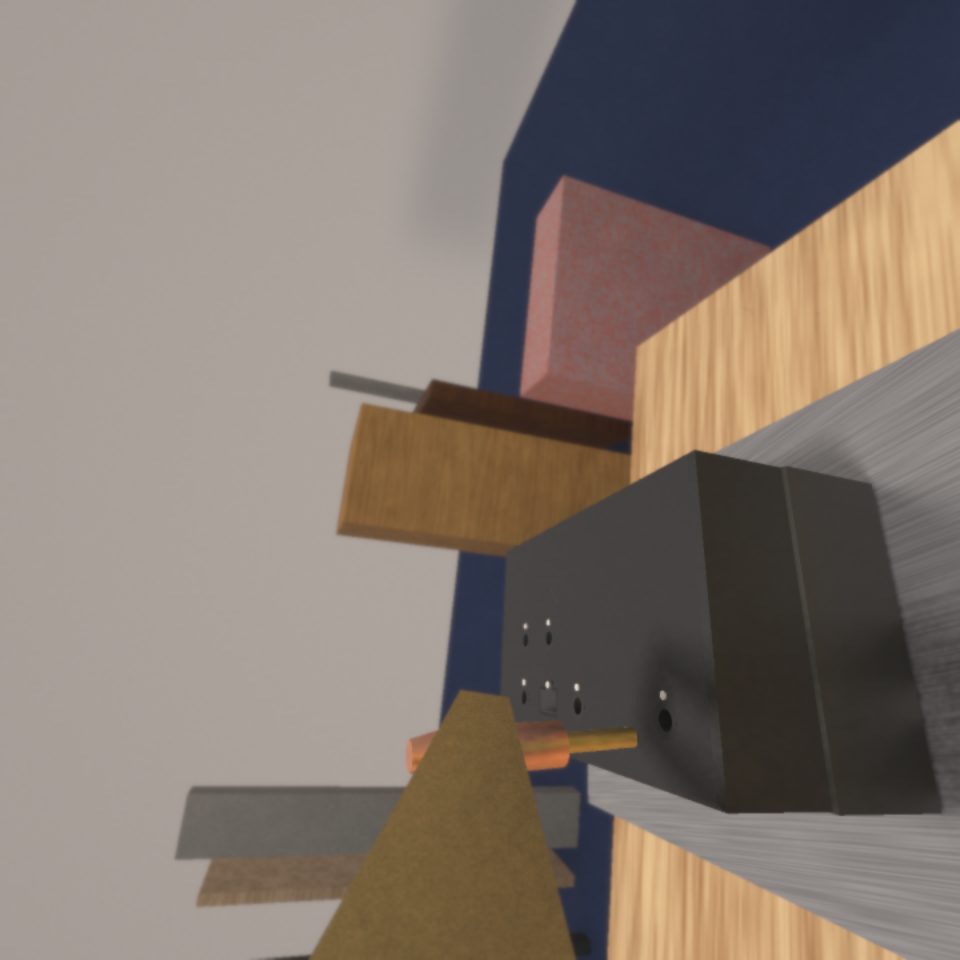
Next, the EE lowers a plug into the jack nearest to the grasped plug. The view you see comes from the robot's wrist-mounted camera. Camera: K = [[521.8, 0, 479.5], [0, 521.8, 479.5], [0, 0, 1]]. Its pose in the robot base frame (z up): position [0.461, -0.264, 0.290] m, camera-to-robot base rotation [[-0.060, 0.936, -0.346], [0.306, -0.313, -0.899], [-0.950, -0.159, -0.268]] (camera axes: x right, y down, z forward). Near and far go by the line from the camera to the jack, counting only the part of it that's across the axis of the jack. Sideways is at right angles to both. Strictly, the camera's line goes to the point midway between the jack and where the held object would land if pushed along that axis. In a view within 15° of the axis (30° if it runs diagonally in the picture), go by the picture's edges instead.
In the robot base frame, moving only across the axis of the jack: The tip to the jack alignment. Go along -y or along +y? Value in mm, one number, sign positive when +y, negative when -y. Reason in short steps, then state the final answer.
Move toward the bottom of the picture ≈ -3.5 mm, along [1.00, 0.08, 0.00]
Move to the far side ≈ 1.4 mm, along [0.08, -1.00, 0.00]
y: -3.5 × 0.08 + 1.4 × -1.0 = -1.7 mm
Answer: -1.7
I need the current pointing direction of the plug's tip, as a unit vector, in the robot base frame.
[-0.09, -0.03, -1.00]
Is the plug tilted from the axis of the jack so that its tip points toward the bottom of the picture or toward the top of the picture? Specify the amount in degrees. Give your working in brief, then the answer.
Tip at [634, 736]
30 mm back along its center line: [504, 747]
If it were straight, that would be at [502, 732]
The difference has a component of 15.3 px toward the bottom of the picture
At about 5.68 px/mm, that's 15.3 / 5.68 = 2.7 mm
Its tail end leans asin(2.7 / 30) = 5° that way, so its tip points toward the top of the picture
Answer: 5° up
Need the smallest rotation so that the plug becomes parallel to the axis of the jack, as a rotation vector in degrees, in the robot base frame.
[2, -5, 0]
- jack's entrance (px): [665, 720]
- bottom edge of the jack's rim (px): [666, 732]
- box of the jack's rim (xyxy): [658, 708, 672, 732]
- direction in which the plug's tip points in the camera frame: [0.94, 0.09, 0.33]
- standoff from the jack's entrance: 9.3 mm
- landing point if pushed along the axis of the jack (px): [671, 737]
